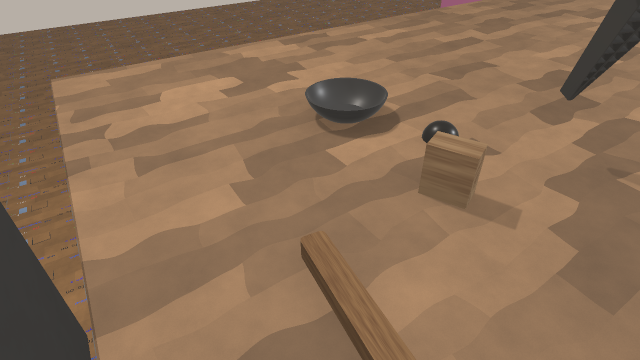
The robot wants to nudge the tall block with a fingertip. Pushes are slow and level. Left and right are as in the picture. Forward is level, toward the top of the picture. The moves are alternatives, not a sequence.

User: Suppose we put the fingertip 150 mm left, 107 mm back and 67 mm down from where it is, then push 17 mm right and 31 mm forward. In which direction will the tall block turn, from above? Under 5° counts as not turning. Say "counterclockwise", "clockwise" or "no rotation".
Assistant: counterclockwise

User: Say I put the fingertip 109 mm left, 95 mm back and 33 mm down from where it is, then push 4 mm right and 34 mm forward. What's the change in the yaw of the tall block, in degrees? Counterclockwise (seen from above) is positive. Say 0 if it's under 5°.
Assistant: 20

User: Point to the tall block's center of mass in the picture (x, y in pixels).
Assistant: [451, 169]

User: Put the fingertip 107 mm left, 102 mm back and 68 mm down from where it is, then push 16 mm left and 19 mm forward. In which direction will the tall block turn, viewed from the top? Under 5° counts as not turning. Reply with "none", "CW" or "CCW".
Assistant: none

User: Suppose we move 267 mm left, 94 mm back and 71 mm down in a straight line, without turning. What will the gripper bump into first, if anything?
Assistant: The tall block
